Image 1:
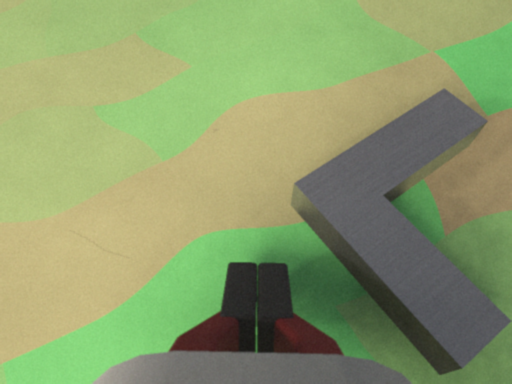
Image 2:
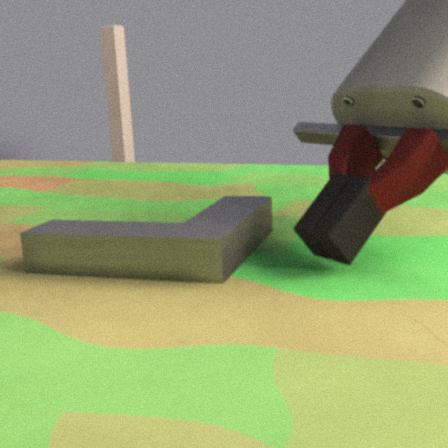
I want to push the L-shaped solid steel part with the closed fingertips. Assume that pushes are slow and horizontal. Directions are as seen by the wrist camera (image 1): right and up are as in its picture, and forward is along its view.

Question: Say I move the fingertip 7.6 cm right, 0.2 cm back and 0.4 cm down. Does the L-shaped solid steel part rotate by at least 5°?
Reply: Yes

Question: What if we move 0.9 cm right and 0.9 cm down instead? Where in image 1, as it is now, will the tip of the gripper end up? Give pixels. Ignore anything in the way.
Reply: [285, 310]

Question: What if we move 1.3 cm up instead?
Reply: [256, 245]

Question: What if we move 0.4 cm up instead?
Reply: [257, 271]
